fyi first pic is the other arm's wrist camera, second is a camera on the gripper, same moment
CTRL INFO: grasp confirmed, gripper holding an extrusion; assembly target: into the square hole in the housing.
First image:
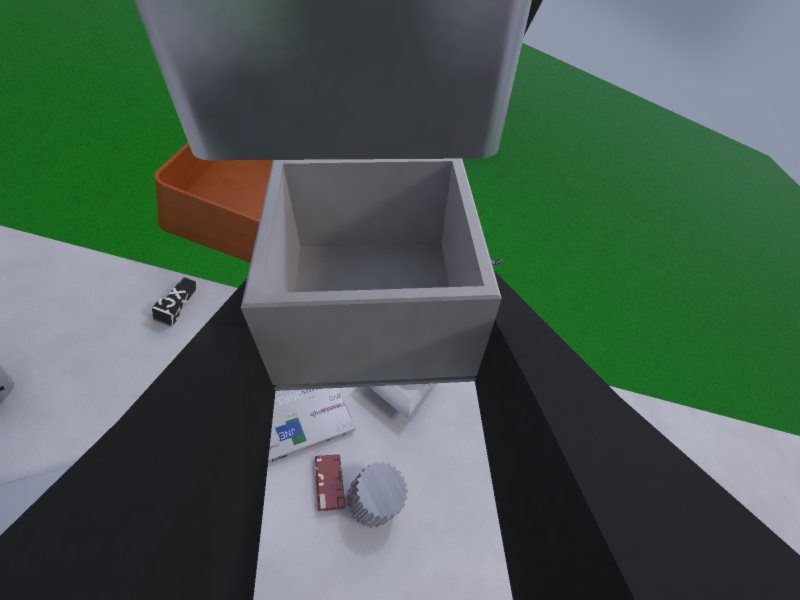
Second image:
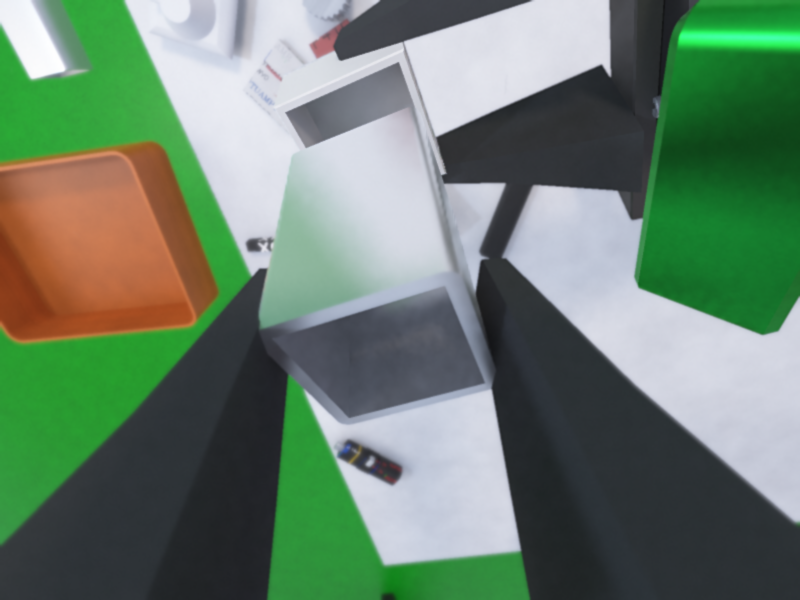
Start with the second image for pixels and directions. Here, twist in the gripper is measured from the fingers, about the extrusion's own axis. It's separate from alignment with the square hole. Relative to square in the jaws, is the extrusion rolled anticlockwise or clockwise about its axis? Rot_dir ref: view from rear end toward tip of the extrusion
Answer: Anticlockwise
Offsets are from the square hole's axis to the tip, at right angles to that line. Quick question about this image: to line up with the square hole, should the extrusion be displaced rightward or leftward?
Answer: It should be displaced leftward.
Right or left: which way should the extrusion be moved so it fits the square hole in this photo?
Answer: left
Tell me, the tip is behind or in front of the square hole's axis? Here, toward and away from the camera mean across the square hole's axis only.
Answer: Behind
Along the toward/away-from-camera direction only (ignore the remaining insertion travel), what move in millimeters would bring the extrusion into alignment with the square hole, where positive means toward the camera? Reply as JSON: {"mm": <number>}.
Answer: {"mm": 1}
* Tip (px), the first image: (350,87)
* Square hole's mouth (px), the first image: (370,216)
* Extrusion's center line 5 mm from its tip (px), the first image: (347,40)
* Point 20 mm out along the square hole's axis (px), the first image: (366,86)
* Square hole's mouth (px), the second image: (366,143)
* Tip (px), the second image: (377,188)
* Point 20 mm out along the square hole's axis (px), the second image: (367,183)
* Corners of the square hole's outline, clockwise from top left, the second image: (284,112), (398,61), (437,170), (340,207)
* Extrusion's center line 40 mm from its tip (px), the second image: (385,316)
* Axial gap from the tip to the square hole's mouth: 21 mm
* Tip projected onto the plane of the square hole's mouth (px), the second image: (374,147)
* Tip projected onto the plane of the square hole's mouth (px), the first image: (359,223)
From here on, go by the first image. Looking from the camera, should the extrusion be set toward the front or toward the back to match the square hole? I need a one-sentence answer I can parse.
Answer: It should be set toward the back.
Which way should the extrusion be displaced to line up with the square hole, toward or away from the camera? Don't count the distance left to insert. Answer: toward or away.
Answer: away
